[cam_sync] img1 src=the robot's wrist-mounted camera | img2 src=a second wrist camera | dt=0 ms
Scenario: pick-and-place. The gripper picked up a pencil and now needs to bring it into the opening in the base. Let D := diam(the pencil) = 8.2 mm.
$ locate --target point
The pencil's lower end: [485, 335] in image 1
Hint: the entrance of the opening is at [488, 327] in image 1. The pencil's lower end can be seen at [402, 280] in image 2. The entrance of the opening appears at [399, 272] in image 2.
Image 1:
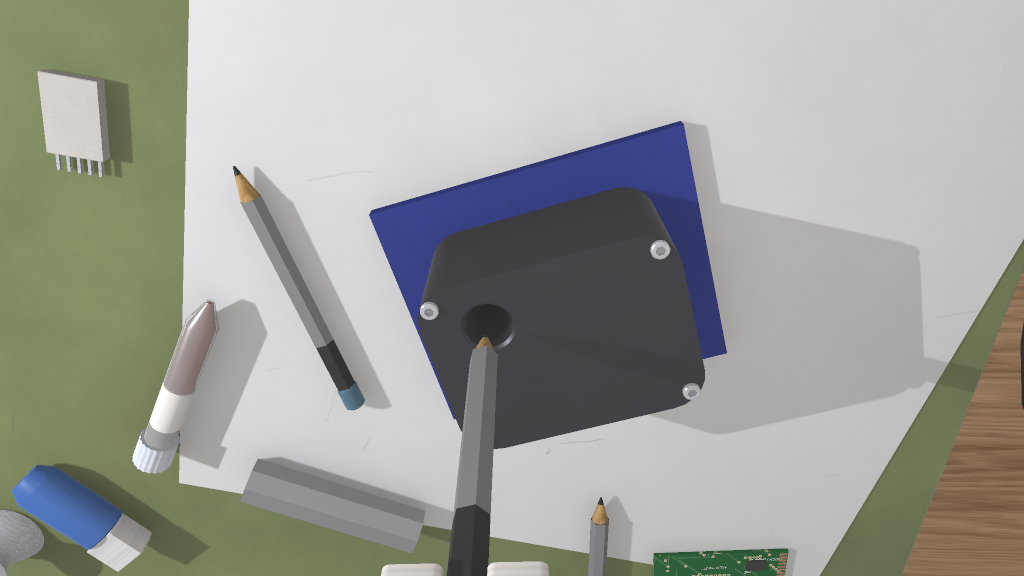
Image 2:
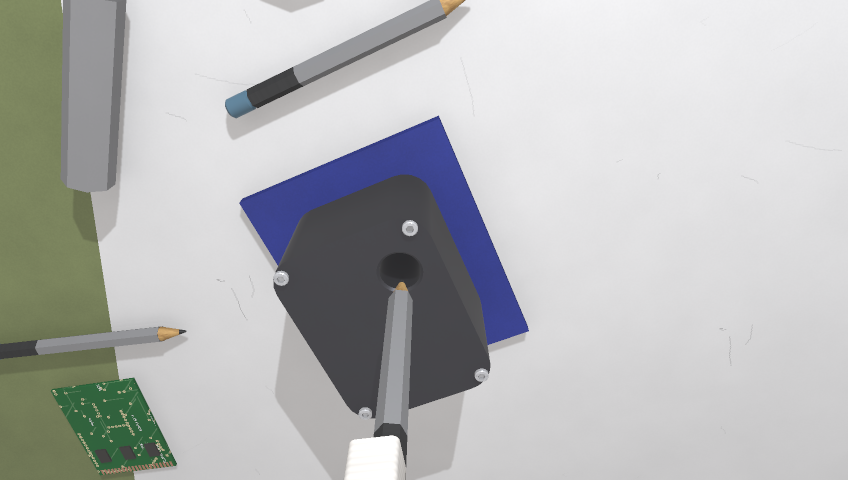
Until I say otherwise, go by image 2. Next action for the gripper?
It's lined up and straight, so slide it straight in.
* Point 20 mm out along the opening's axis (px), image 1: [485, 362]
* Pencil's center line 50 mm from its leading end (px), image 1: [477, 444]
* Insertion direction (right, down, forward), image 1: [0.00, -0.45, 0.89]
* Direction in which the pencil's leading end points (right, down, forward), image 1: [0.01, -0.45, 0.89]
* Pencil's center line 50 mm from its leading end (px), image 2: [395, 372]
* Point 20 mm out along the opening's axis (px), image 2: [397, 302]
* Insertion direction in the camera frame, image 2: [0.00, -0.45, 0.89]
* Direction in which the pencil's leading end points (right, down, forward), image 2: [0.00, -0.45, 0.89]
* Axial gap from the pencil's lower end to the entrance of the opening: 6.9 mm
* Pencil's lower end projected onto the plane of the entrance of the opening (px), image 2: [402, 270]
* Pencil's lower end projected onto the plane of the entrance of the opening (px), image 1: [486, 323]
